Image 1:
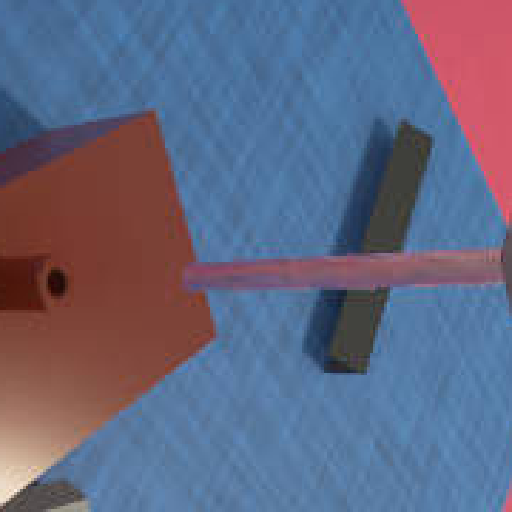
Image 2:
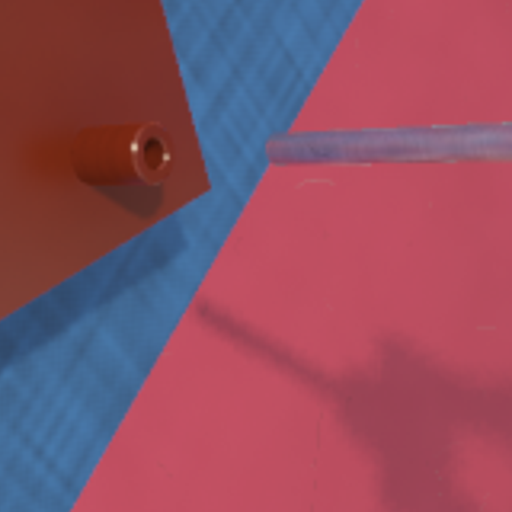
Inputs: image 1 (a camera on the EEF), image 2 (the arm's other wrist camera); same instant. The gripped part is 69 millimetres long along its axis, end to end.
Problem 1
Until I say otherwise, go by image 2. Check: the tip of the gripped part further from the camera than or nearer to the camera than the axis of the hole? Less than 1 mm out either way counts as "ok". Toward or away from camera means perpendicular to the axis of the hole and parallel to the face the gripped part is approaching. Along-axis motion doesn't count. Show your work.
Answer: Image 2: leading end at (271, 149), hole at (155, 153)
Image 1: leading end at (187, 277), hole at (58, 282)
Let g be the gap along the axis, d the offset away from image 2's camera, and s the offset downward in image 2
s ≈ 0.0 mm
In image 2 it looks 14.1 mm out along the axis: 0.74 g + 0.67 d = 14.1
In image 1 it looks 17.7 mm out along the axis: 0.73 g - 0.68 d - 0.03 s = 17.7
Solving: g = 21.6 mm, d = -2.8 mm
Answer: Nearer
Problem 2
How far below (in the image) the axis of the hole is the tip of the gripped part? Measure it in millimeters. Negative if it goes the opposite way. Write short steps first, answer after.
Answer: Leading end at (271, 149), hole at (155, 153)
Gap along the axis ≈ 21.6 mm
Pushed straight in, it lands at (141, 154)
Its miss has a component of 0.0 px toward the bottom of the picture
Scale that way ≈ 7.24 px/mm
Offset = 0.0 / 7.24 = 0.0 mm
Answer: 0.0
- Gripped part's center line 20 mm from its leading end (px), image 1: (322, 272)
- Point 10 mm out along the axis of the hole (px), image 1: (108, 281)
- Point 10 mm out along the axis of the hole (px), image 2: (212, 151)
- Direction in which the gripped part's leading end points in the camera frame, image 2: [-0.62, 0.02, 0.78]
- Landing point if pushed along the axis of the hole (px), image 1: (71, 281)
